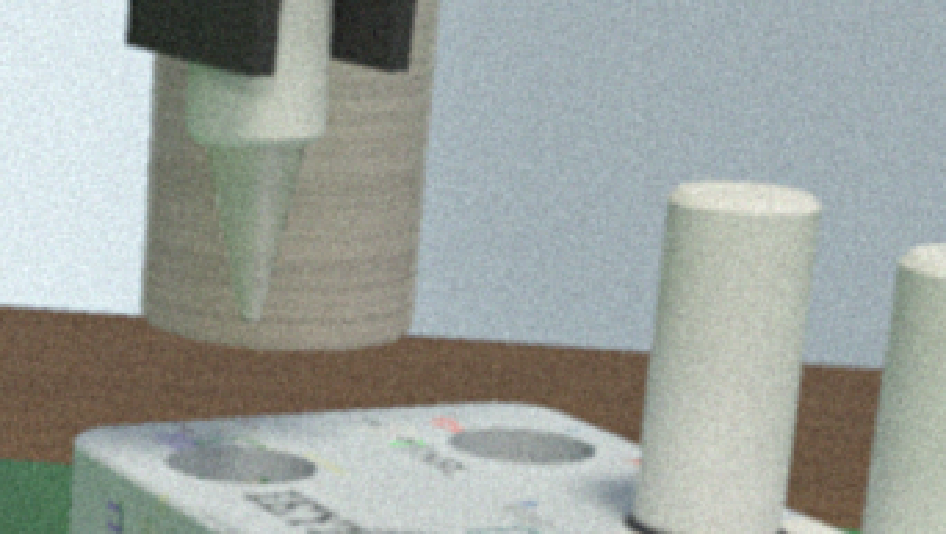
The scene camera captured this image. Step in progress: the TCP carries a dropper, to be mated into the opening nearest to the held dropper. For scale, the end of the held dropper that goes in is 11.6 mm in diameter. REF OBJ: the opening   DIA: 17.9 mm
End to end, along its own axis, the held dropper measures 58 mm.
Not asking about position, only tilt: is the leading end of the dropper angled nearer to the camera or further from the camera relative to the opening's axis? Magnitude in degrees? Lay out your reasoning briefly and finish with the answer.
If it were straight, the dropper would be seen about 79° from end-on
It's seen about 80° from end-on
Its back end leans 80 - 79 = 1° further from the camera, so its leading end points nearer to the camera
So: 1 deg nearer

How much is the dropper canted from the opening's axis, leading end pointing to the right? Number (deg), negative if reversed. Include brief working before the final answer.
Leading end at [250, 320]
20 mm back along its center line: [255, 145]
If it were straight, that would be at [261, 146]
The difference has a component of 6.1 px to the left
At about 8.85 px/mm, that's 6.1 / 8.85 = 0.7 mm
Its back end leans asin(0.7 / 20) = 2° that way, so its leading end points to the right
So: 2
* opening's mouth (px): [241, 464]
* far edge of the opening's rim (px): [242, 446]
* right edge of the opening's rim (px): [317, 469]
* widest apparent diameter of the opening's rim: 152 px
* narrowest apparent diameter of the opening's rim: 38 px
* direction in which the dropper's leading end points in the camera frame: [0.00, 0.96, 0.28]
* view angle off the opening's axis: 76 deg
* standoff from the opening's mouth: 17.2 mm
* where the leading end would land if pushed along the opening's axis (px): [240, 464]
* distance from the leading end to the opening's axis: 0.1 mm
